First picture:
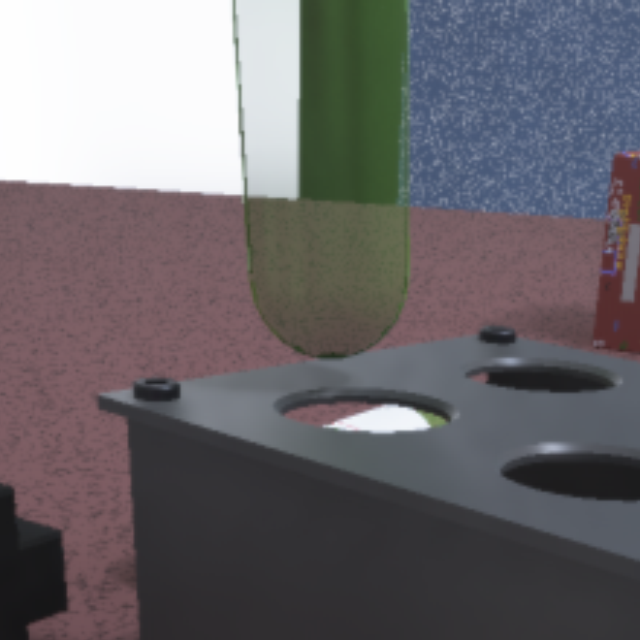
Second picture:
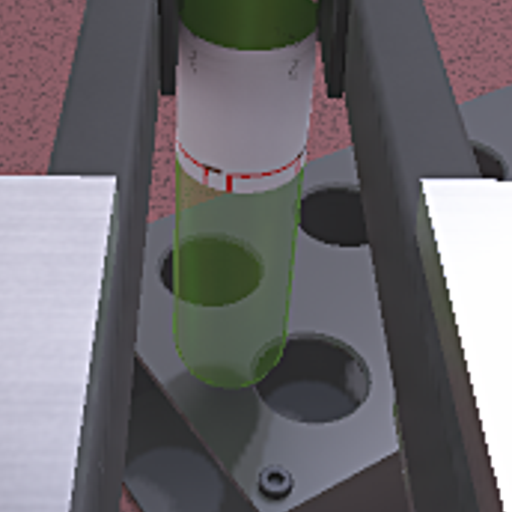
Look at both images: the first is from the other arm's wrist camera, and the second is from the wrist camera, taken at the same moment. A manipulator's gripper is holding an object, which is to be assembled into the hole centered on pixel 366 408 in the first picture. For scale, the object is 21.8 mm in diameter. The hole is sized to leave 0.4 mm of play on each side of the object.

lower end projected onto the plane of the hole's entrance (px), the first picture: (331, 380)

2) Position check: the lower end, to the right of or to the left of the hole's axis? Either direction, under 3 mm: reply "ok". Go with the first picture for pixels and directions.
left

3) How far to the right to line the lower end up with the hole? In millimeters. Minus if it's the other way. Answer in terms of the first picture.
5

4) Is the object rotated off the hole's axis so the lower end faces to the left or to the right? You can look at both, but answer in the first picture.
right
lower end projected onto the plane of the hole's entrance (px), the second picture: (227, 378)
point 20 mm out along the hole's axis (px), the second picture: (316, 301)
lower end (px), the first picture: (331, 356)
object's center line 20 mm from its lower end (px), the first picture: (326, 198)
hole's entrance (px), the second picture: (310, 375)
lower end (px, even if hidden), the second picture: (227, 366)

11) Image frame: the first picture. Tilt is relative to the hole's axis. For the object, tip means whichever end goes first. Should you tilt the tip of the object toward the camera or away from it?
toward

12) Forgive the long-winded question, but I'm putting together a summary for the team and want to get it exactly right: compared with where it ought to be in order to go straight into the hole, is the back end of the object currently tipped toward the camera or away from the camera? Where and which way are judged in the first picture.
Toward

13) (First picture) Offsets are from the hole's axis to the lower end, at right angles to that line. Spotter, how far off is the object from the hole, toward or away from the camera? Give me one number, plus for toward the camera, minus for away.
-16 mm

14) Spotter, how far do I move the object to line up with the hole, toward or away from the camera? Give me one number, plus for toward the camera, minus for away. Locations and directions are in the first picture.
+16 mm
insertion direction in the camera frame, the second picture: [-0.01, 0.84, 0.54]

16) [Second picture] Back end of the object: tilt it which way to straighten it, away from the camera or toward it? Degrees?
Away from the camera, 3.3°
